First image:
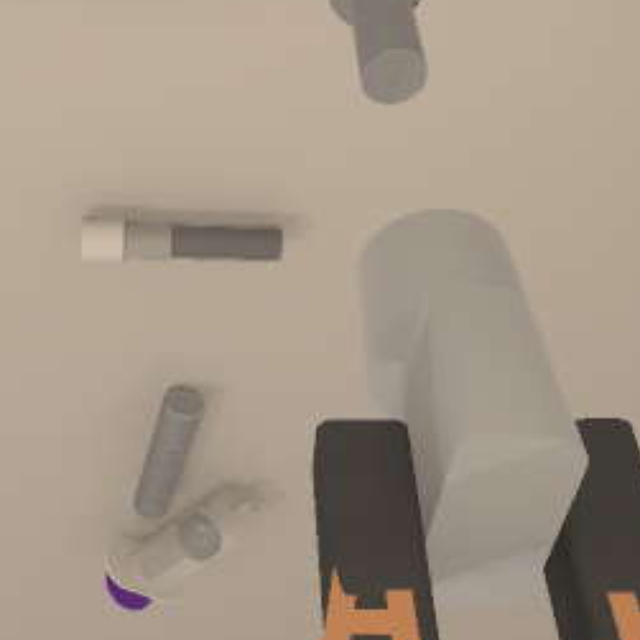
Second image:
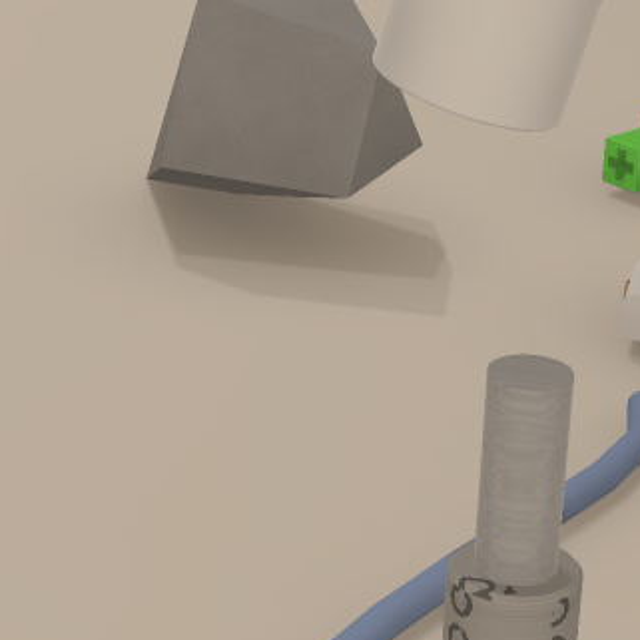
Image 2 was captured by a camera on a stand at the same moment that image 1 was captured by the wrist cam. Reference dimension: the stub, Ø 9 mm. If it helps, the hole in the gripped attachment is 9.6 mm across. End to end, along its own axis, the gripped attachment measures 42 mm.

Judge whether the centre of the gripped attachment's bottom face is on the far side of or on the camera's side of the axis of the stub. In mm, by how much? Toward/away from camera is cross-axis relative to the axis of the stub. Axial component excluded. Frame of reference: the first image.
8.5 mm to the far side
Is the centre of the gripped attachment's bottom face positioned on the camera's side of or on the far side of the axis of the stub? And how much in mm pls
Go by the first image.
8.5 mm to the far side
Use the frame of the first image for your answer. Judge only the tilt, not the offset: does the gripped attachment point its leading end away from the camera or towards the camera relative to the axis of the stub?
Away
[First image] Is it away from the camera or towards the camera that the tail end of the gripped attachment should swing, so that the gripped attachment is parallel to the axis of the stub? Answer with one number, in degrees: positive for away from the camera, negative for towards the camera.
14.0
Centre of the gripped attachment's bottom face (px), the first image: (432, 275)
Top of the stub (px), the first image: (394, 76)
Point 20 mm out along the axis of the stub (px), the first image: (412, 172)
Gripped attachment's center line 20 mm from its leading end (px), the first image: (457, 374)
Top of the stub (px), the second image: (530, 372)
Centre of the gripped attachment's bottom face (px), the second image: (467, 91)
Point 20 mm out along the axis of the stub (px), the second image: (545, 187)
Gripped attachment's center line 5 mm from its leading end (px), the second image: (483, 41)
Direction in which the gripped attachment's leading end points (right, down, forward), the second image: [-0.34, 0.85, 0.40]
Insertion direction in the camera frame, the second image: [-0.10, 0.88, 0.47]
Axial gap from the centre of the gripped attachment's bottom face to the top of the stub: 29.8 mm
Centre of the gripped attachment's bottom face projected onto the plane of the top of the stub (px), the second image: (449, 375)
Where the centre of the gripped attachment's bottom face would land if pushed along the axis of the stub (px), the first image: (403, 125)
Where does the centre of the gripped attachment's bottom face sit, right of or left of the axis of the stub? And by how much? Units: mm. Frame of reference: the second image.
8.2 mm left
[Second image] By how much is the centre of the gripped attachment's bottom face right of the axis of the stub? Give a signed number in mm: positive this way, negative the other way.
-8.2
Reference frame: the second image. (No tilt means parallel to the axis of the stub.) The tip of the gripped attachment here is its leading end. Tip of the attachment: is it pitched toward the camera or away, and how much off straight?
Toward, 2.3°
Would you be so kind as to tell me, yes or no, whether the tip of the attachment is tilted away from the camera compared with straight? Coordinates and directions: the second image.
No
